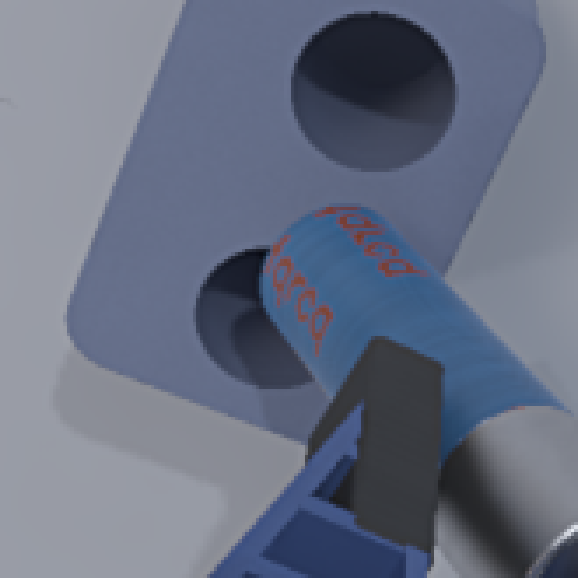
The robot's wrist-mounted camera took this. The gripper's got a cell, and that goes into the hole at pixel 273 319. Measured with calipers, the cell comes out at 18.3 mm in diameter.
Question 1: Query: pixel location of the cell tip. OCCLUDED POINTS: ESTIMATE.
(332, 272)

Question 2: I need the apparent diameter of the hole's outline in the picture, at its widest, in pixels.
158 px

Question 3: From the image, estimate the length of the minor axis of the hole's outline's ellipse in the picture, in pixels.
142 px

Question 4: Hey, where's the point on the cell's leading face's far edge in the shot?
(316, 339)

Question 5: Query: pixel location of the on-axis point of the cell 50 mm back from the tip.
(524, 502)

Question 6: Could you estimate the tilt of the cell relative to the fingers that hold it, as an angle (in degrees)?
27°

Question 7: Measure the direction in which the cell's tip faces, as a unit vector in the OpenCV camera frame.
[-0.45, -0.43, 0.78]

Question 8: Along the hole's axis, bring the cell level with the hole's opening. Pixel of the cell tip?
(338, 239)

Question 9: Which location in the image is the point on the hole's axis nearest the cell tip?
(264, 356)

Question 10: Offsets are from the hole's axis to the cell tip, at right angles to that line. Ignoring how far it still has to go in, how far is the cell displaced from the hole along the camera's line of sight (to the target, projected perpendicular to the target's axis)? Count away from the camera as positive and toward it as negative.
-12.8 mm

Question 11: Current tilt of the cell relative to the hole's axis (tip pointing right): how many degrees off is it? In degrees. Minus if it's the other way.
-26

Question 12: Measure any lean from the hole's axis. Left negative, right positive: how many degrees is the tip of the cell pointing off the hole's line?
-26°
